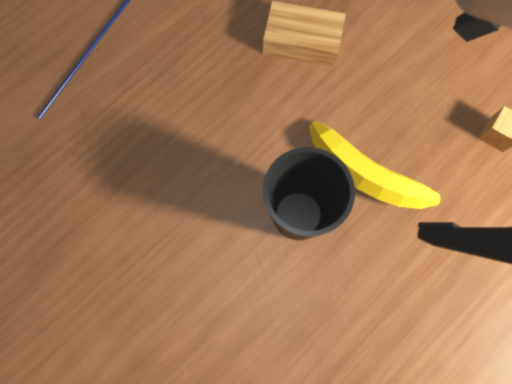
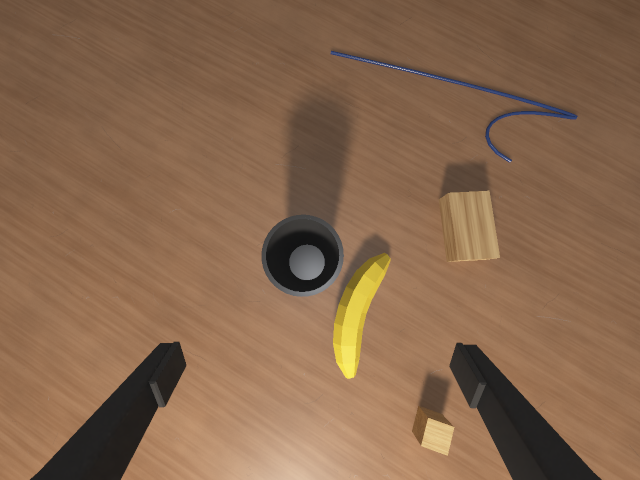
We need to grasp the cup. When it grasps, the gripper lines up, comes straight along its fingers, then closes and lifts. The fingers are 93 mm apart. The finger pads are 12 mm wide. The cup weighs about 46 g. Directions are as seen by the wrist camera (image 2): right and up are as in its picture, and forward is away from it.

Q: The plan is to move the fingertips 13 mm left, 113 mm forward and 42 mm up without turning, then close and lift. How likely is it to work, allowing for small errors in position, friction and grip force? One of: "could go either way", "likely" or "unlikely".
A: unlikely

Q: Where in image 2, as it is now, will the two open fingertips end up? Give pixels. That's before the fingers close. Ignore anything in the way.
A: (241, 235) and (363, 236)
